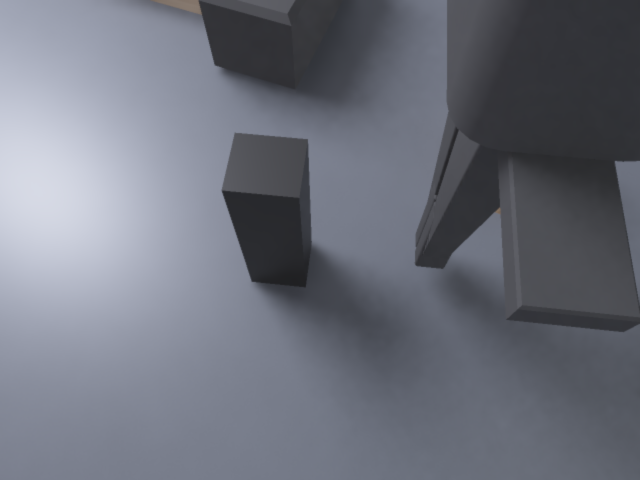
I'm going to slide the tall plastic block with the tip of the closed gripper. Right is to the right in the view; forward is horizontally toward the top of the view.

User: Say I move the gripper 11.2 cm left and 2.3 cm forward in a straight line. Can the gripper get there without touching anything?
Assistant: No
